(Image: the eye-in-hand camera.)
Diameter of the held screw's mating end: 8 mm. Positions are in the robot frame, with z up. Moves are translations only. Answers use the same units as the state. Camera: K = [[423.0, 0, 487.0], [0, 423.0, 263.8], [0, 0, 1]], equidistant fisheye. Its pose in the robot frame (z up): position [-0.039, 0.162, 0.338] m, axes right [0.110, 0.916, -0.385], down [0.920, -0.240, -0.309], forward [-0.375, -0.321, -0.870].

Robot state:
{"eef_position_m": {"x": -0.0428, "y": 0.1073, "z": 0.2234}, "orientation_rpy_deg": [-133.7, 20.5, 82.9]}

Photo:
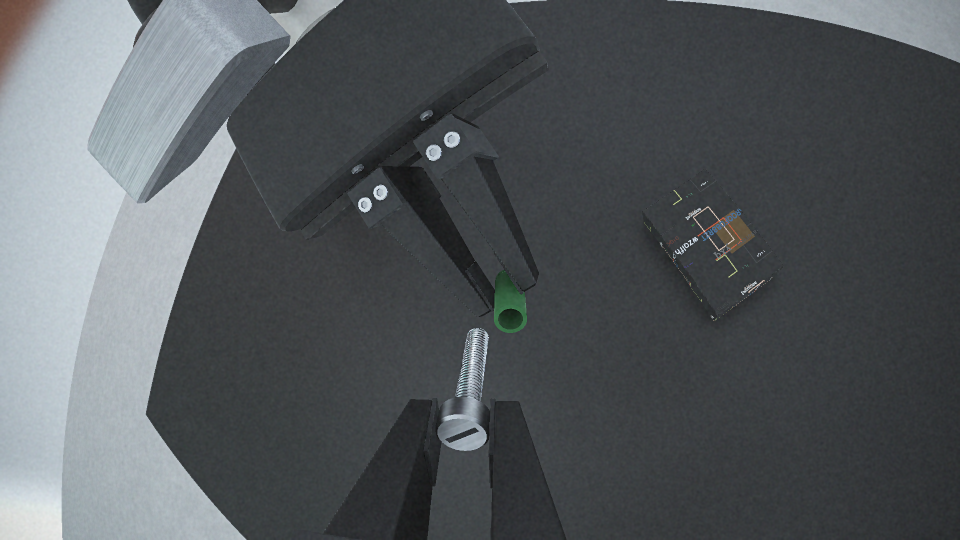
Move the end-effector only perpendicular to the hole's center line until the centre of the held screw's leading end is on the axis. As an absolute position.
{"x": -0.0418, "y": 0.1186, "z": 0.2196}
